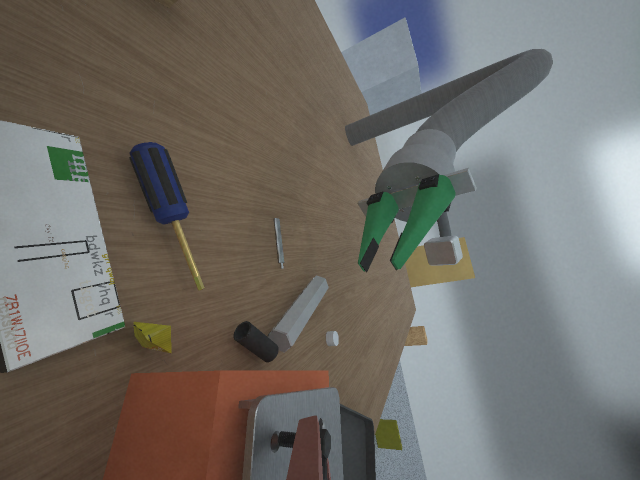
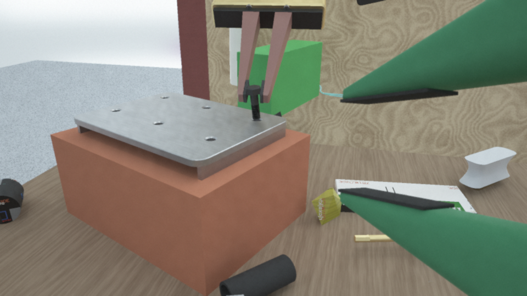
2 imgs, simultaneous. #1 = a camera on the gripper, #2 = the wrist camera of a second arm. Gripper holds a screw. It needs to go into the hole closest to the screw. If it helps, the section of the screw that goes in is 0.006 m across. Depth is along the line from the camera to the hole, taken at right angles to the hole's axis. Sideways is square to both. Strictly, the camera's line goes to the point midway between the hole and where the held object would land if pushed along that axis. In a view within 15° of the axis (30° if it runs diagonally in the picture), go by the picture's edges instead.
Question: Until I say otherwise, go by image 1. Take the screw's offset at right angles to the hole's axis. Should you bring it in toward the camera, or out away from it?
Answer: In toward the camera
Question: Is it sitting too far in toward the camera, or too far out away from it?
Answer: Too far out away from it
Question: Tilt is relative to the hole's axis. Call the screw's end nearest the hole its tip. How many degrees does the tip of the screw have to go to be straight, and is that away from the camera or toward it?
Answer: 7°, away from the camera
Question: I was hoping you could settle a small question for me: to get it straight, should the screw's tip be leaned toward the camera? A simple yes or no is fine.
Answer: No
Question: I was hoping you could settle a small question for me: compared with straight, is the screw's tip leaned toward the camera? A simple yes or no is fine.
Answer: Yes
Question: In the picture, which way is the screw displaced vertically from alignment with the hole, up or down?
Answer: Up
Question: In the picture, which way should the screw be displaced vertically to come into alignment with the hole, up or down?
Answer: Down
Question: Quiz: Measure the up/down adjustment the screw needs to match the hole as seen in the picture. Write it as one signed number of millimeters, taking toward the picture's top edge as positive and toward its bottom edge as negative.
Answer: -1.3 mm
